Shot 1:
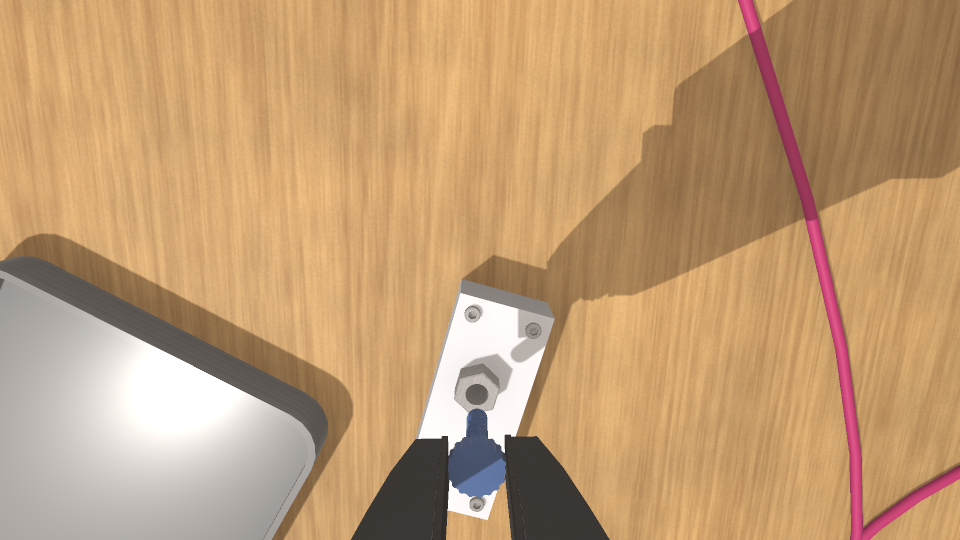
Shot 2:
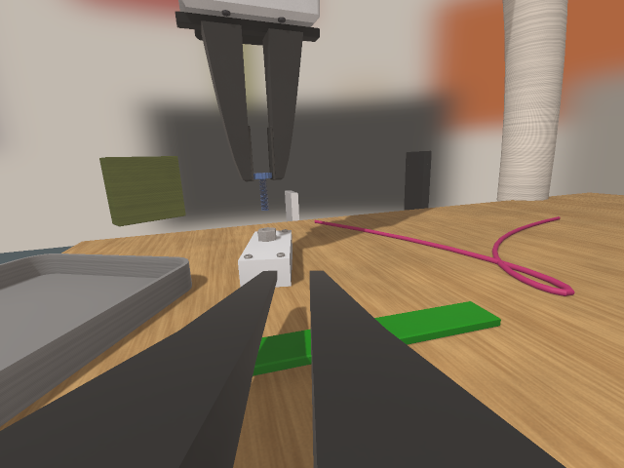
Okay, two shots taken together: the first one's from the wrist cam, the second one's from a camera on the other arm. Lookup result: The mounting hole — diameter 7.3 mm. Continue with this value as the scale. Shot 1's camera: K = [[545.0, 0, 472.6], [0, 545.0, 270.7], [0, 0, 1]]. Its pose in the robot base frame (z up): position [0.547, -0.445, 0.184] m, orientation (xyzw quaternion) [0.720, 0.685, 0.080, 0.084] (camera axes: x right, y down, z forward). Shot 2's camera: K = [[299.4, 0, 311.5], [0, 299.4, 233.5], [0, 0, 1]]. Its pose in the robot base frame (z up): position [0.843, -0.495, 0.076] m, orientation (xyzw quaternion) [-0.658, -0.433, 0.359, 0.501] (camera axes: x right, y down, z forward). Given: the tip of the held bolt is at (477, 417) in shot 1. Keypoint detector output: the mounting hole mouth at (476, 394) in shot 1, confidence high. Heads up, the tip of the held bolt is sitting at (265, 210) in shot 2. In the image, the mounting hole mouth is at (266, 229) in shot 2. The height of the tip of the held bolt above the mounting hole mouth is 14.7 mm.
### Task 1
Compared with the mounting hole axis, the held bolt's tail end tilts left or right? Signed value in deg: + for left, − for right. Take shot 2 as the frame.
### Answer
0.7
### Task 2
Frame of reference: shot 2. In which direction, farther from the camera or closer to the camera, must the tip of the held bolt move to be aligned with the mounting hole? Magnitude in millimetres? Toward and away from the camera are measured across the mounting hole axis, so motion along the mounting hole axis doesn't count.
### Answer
0.0 mm
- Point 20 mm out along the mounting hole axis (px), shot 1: (477, 427)
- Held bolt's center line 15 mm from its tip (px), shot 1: (476, 444)
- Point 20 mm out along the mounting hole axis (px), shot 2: (264, 203)
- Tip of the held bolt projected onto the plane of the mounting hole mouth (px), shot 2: (266, 229)
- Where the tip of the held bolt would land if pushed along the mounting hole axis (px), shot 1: (476, 394)
